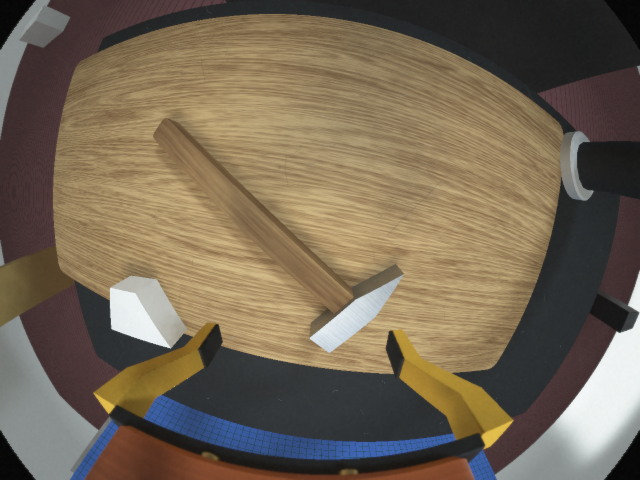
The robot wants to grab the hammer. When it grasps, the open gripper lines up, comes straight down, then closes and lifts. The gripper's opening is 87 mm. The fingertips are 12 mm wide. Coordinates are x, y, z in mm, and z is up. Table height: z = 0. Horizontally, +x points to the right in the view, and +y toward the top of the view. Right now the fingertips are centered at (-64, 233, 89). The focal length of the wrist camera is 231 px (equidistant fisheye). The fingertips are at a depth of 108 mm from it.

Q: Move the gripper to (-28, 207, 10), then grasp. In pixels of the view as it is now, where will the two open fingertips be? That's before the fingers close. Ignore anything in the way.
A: (301, 307) and (401, 306)

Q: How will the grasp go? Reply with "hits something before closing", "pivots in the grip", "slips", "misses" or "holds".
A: holds
